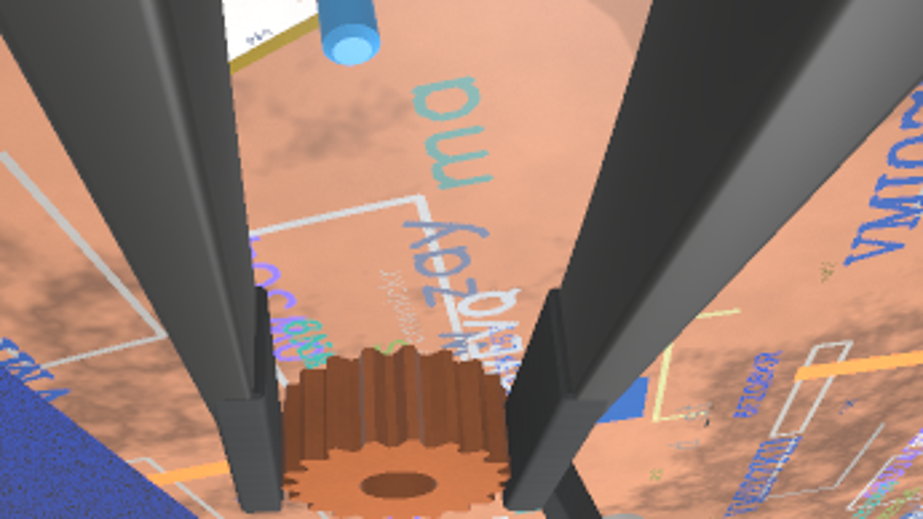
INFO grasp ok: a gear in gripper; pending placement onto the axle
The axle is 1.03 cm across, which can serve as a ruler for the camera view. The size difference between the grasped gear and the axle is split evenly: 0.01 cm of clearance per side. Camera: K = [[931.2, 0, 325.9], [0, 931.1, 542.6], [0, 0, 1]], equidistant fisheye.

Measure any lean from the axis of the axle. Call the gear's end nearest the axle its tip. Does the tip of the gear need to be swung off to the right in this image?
No.
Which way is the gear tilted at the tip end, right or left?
Right
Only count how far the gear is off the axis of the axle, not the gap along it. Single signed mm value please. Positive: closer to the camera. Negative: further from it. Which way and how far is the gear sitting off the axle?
-1.0
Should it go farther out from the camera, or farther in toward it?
Farther in toward the camera, 1.0 mm.
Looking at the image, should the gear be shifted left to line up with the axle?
No
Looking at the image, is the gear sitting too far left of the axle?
Yes
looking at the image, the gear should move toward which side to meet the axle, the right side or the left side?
the right side
